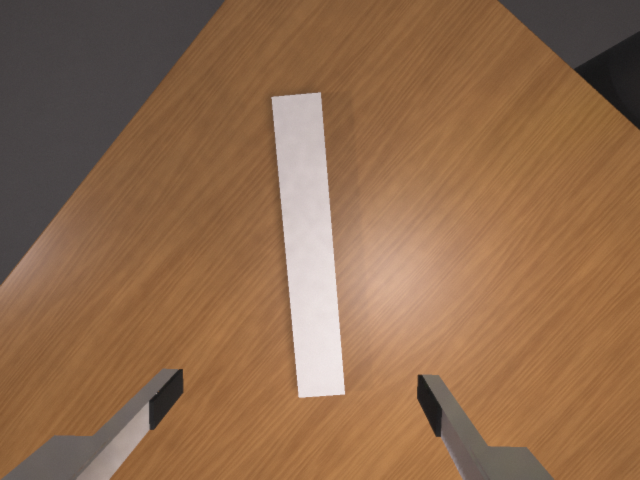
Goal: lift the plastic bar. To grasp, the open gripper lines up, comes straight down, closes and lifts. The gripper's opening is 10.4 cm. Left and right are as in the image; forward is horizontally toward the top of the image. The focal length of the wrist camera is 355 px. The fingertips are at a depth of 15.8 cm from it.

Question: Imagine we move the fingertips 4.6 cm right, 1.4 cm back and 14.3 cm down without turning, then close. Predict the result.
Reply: A finger hits the plastic bar on the way in.
